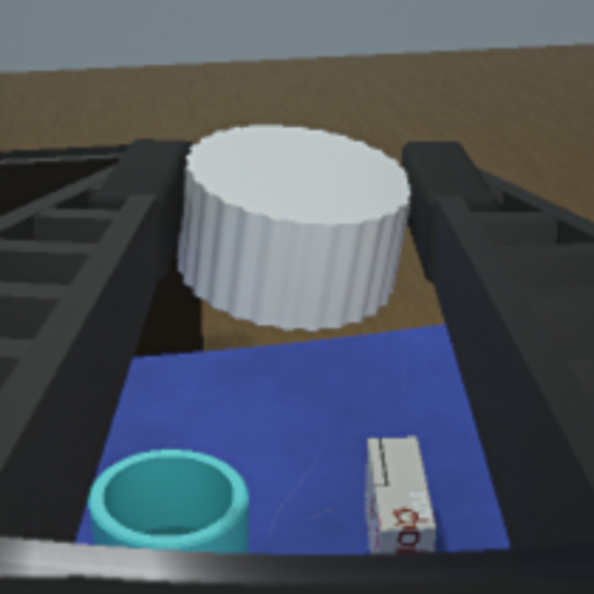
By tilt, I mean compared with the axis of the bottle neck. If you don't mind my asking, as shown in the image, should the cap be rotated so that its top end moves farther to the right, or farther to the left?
Its top end should move 7° farther to the left.
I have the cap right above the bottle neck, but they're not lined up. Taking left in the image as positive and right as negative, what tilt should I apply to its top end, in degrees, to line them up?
7°
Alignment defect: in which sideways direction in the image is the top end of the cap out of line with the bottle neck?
Right
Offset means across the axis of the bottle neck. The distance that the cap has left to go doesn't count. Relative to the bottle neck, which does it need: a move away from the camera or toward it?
toward
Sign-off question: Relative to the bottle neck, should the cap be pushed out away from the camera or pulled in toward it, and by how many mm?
In toward the camera, 2.5 mm
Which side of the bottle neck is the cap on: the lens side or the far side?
the far side
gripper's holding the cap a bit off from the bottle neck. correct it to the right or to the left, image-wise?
to the left
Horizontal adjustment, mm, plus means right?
-20.8 mm
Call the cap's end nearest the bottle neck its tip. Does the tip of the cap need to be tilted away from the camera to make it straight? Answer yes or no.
no
